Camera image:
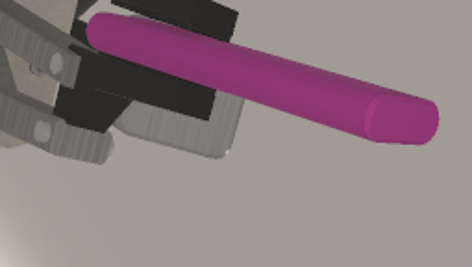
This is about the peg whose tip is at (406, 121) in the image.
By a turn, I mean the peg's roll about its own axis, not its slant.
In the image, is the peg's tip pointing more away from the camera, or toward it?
Toward
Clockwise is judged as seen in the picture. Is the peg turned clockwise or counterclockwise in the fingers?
Counterclockwise
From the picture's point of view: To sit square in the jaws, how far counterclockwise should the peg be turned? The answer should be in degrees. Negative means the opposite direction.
-9
